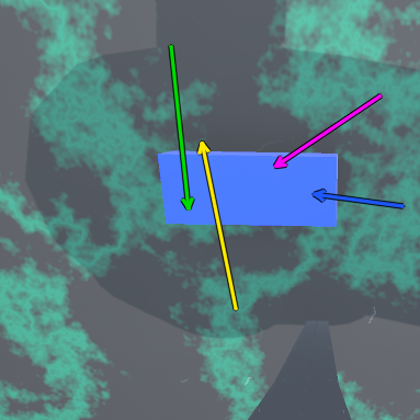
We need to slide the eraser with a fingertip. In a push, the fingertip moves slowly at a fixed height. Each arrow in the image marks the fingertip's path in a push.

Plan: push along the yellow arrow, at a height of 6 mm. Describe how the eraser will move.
It slides, and turns clockwise by about 45° (seen from above).
